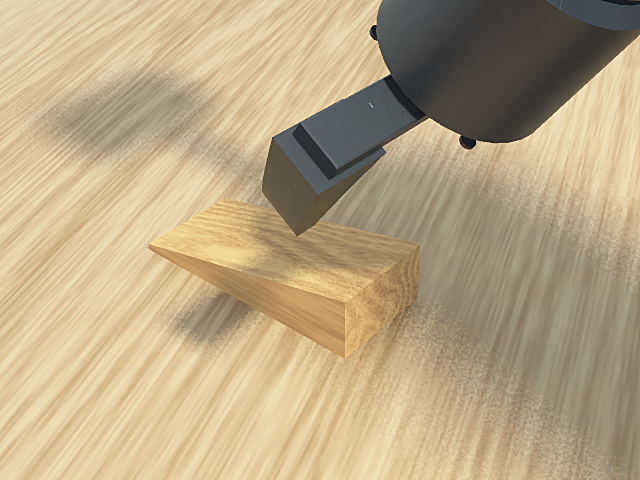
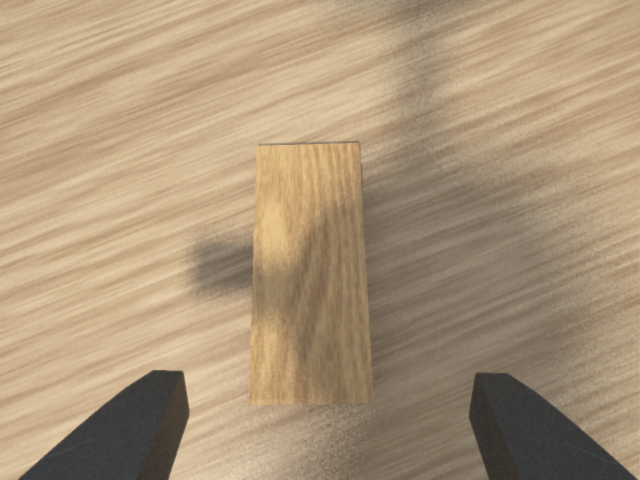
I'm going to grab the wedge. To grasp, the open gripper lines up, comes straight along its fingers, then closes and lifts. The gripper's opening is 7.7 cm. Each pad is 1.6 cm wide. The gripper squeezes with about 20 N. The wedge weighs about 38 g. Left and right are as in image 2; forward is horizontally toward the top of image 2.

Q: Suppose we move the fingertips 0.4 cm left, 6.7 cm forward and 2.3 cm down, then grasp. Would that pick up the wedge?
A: No

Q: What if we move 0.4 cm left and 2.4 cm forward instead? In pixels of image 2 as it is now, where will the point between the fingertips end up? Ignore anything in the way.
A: (312, 301)

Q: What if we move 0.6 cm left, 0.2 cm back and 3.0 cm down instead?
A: (311, 386)

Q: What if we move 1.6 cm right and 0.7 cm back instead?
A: (390, 419)
